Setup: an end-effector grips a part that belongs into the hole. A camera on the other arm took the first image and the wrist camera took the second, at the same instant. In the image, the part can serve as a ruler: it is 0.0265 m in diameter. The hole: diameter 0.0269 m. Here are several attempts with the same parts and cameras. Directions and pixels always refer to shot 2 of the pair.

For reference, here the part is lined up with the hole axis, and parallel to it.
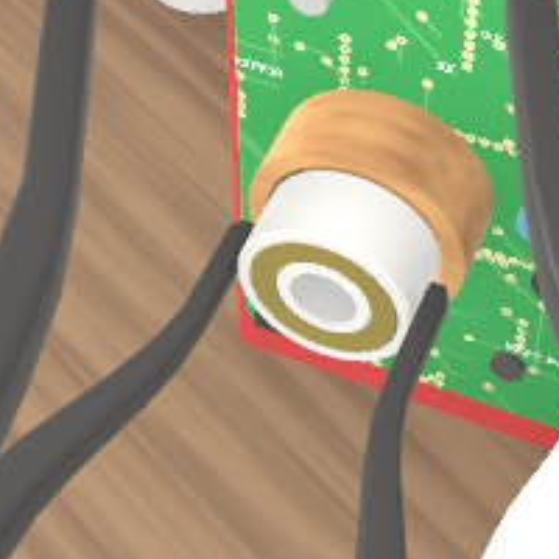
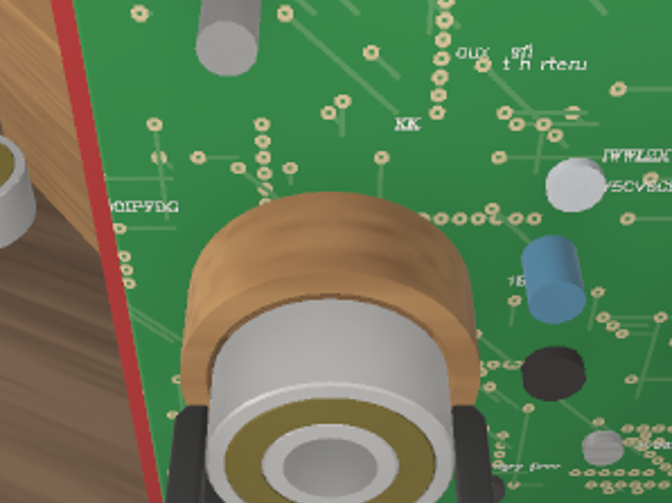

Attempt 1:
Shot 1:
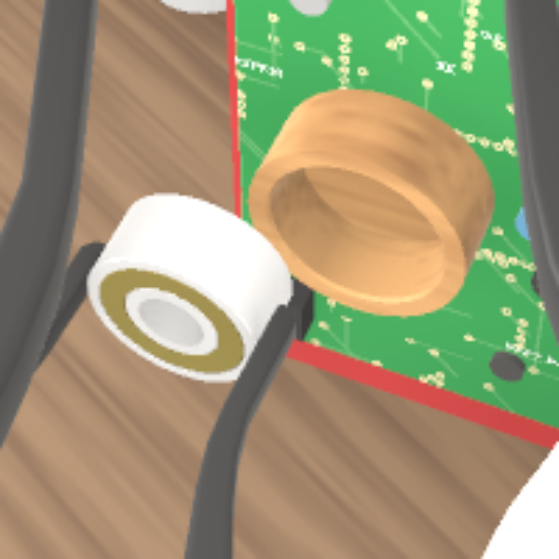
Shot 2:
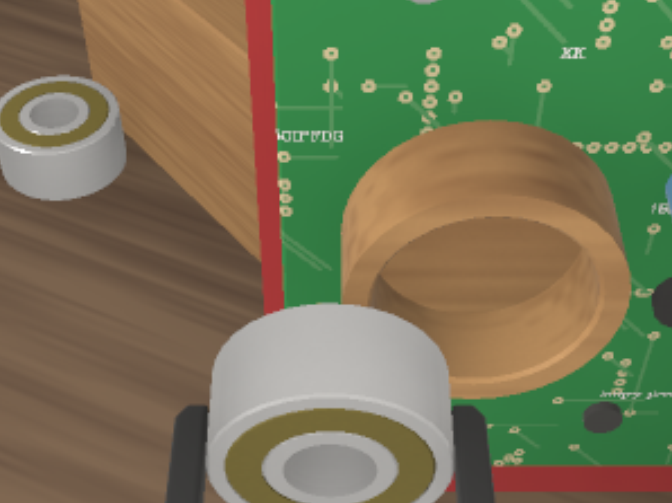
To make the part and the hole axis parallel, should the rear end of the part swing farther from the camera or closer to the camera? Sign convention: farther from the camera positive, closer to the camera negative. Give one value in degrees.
-2.8
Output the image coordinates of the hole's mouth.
(485, 306)
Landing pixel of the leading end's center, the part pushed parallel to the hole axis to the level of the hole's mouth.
(330, 311)
